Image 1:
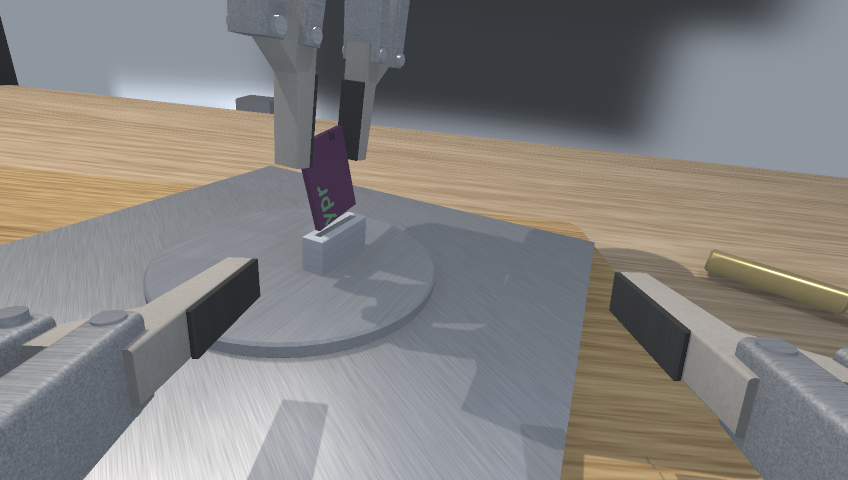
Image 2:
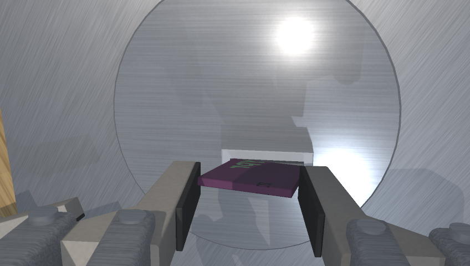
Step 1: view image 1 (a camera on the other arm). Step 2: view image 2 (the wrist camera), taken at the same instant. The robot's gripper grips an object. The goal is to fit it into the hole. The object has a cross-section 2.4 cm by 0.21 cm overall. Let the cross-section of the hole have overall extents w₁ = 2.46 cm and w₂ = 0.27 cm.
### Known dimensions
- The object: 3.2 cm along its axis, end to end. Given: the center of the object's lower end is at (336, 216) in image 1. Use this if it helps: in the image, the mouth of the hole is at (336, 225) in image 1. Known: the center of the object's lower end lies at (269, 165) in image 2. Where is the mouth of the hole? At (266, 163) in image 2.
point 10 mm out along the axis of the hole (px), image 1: (337, 200)
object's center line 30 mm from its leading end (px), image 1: (321, 139)
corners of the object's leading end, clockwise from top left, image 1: (315, 230), (351, 203), (356, 204), (320, 231)
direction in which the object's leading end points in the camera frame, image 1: [0.10, 0.88, 0.47]
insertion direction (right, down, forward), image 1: [-0.09, 0.91, 0.40]
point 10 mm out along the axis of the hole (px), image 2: (264, 174)
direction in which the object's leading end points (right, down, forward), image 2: [0.29, -0.10, 0.95]
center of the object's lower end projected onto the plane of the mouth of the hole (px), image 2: (269, 162)
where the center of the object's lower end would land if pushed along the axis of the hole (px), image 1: (336, 224)
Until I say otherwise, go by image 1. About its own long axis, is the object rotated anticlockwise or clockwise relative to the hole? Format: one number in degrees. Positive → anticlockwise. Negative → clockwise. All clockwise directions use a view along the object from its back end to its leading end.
-1.7
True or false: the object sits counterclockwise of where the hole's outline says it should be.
False.
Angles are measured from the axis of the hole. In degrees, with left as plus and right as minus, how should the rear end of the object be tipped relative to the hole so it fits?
-11.6°
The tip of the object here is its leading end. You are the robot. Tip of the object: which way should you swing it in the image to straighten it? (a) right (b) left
b
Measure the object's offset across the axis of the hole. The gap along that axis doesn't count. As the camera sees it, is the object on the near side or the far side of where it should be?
the far side
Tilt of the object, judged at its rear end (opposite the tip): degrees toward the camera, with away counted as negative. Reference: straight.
2.3°
